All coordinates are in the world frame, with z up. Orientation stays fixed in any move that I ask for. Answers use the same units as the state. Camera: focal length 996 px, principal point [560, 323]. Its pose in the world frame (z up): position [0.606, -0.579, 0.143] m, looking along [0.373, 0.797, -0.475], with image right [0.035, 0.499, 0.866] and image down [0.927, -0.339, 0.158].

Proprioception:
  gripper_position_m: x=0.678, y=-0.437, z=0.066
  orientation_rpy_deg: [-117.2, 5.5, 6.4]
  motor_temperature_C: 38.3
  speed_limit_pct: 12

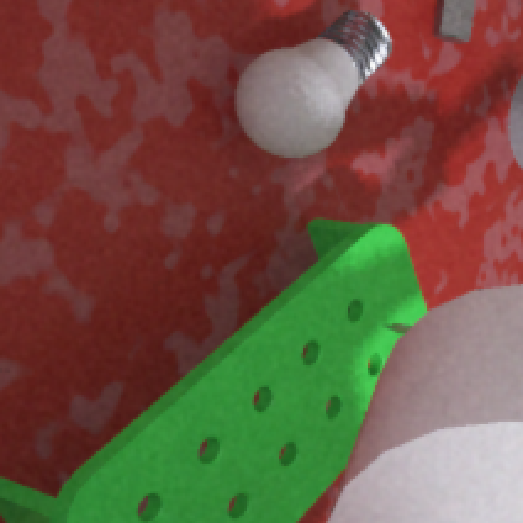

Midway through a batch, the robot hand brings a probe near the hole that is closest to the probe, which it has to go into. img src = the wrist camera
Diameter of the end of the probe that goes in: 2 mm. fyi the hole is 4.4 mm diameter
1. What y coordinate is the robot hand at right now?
-0.437
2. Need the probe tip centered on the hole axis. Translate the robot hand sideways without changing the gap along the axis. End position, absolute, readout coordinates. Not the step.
x=0.676, y=-0.438, z=0.066
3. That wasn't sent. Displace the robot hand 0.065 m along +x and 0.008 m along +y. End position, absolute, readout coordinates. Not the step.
x=0.743, y=-0.429, z=0.066
